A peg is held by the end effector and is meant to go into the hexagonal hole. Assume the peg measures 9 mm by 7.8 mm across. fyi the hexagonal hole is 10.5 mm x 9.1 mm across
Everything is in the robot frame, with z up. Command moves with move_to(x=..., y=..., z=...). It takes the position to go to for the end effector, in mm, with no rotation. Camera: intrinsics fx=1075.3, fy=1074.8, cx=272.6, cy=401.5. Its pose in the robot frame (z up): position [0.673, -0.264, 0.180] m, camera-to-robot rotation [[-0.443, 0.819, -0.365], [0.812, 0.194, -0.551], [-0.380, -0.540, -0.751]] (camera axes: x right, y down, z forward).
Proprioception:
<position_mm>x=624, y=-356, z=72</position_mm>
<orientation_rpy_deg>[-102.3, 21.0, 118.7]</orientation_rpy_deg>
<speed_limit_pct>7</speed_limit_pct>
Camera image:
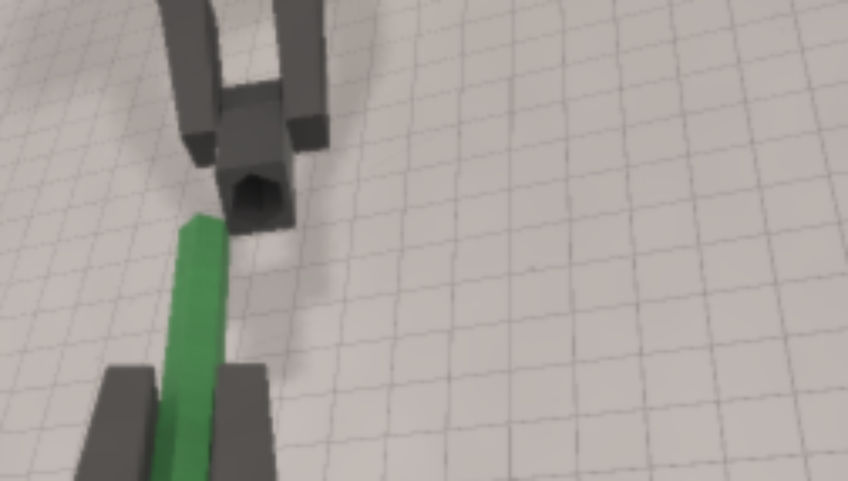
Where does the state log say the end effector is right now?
x=624, y=-356, z=72
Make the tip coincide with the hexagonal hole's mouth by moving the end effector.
move_to(x=618, y=-347, z=75)
